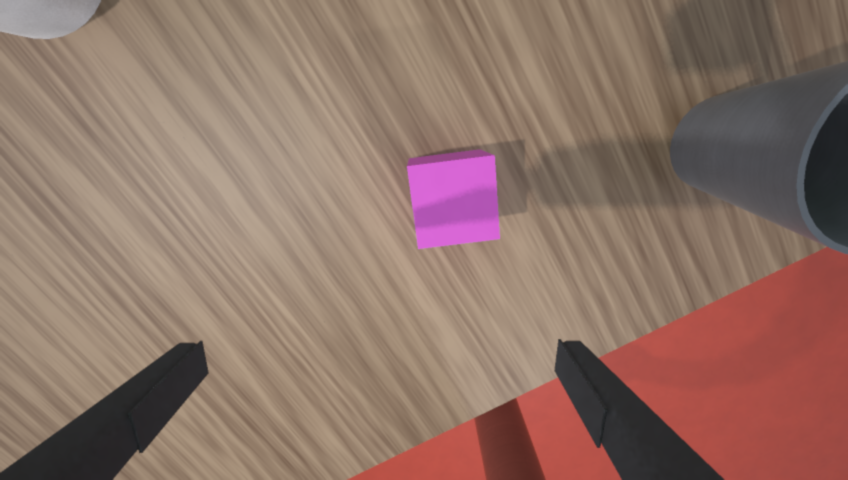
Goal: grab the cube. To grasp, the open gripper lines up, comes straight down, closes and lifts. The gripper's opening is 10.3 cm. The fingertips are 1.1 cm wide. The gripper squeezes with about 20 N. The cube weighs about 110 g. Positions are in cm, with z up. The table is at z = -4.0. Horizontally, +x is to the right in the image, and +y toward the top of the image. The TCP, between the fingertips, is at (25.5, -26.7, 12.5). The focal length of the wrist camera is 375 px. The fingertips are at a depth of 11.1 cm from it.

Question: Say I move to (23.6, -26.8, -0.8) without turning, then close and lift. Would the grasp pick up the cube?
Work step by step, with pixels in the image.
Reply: Open fingertips: (288, 232) and (451, 232)
Their height above the table: 3.2 cm
Way in: a finger hits the cube at (454, 244).
Answer: No.

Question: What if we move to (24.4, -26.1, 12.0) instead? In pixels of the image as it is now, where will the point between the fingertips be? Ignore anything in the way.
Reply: (347, 330)

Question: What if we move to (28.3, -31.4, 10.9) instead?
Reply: (466, 439)

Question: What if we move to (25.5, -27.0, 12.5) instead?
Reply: (383, 366)
